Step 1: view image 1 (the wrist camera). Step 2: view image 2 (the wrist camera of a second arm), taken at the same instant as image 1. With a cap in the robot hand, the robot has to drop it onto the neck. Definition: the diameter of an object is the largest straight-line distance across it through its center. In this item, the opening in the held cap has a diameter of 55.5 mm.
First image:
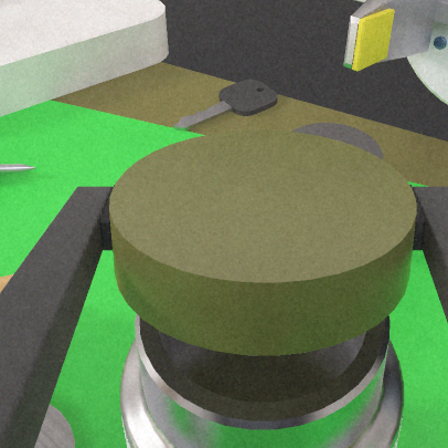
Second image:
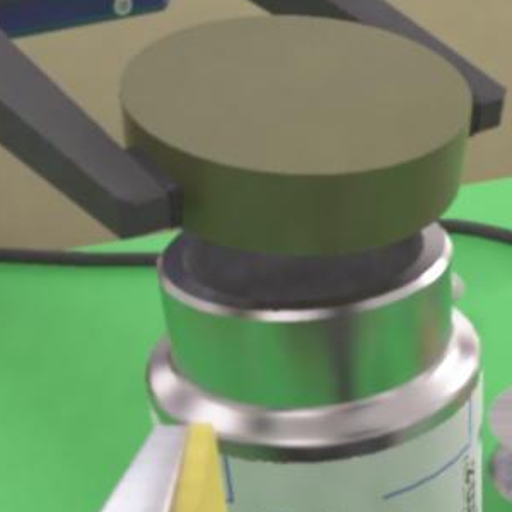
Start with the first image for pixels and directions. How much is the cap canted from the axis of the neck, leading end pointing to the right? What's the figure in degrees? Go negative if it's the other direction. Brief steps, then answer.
Leading end at [262, 255]
10 mm back along its center line: [262, 212]
If it were straight, that would be at [262, 218]
The difference has a component of 0.4 px to the right
At about 5.18 px/mm, that's 0.4 / 5.18 = 0.1 mm
Its back end leans asin(0.1 / 10) = 1° that way, so its leading end points to the left
=> -1
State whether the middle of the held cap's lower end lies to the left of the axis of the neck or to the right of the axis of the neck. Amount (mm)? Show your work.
Leading end at [262, 255], neck at [262, 308]
Gap along the axis ≈ 15.8 mm
Pushed straight on, it lands at [262, 308]
Its miss has a component of 0.4 px to the left
Scale that way ≈ 4.71 px/mm
Offset = 0.4 / 4.71 = 0.1 mm
=> 0.1 mm left
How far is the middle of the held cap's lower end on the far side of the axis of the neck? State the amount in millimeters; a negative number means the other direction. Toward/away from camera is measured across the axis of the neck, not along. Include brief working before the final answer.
The first image: leading end at [262, 255], neck at [262, 308]
The second image: leading end at [296, 162], neck at [304, 245]
Let g be the gap along the axis, d the offset away from the first image's camera, and s the offset to the right in the first image
s ≈ -0.1 mm
In the first image it looks 10.2 mm out along the axis: 0.64 g + 0.76 d = 10.2
In the second image it looks 14.5 mm out along the axis: 0.92 g - 0.34 d - 0.21 s = 14.5
Solving: g = 15.8 mm, d = 0.1 mm
=> +0.1
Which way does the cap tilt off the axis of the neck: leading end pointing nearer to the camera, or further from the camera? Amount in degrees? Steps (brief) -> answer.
If it were straight, the cap would be seen about 44° from end-on
It's seen about 56° from end-on
Its back end leans 56 - 44 = 12° further from the camera, so its leading end points nearer to the camera
=> 12 deg nearer
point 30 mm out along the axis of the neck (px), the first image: [262, 202]
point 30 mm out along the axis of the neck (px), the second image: [288, 81]
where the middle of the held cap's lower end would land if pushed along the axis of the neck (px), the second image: [304, 245]
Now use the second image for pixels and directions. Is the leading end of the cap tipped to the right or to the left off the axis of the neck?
left
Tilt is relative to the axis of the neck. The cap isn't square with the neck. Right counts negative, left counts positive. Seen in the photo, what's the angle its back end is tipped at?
-6°
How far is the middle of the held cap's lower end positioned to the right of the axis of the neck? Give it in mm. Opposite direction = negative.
+0.1
